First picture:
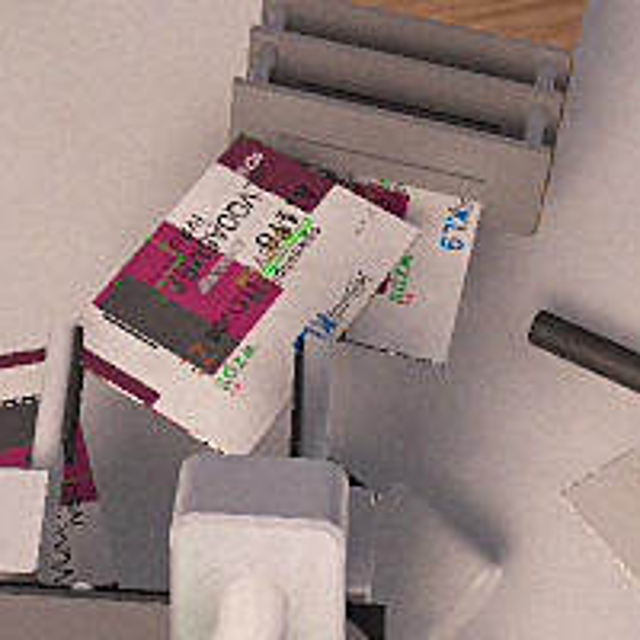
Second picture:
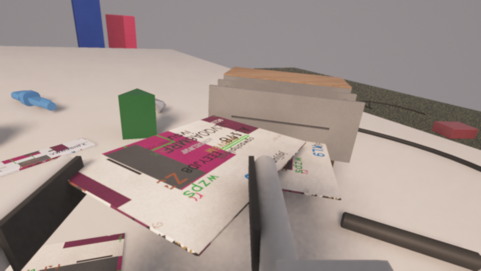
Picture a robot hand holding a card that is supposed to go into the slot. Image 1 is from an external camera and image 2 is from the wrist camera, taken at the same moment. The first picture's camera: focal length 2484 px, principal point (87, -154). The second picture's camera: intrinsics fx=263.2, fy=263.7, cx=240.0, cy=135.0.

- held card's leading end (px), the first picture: (330, 181)
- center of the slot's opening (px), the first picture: (382, 158)
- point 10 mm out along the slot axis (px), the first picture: (374, 187)
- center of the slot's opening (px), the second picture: (279, 122)
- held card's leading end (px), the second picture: (256, 128)
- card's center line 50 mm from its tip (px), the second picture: (198, 159)
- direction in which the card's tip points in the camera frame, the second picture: [0.48, -0.26, 0.84]
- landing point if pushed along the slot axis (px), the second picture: (258, 121)
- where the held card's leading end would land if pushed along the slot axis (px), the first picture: (339, 150)

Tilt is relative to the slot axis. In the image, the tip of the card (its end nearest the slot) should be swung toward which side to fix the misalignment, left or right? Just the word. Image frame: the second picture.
left

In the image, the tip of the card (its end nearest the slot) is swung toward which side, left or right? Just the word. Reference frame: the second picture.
right

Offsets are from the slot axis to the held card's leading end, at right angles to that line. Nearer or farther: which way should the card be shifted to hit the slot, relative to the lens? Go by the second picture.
Nearer

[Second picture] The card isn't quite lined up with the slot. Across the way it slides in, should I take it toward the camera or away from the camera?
toward

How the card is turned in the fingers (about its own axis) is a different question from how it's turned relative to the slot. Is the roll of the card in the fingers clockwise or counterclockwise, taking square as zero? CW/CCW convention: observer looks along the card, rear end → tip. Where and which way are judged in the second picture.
clockwise

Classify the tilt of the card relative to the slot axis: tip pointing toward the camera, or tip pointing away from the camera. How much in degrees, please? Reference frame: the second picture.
away, 0.9°

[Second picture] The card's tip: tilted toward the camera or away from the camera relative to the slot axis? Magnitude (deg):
away, 0.9°

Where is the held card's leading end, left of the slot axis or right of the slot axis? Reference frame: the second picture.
left
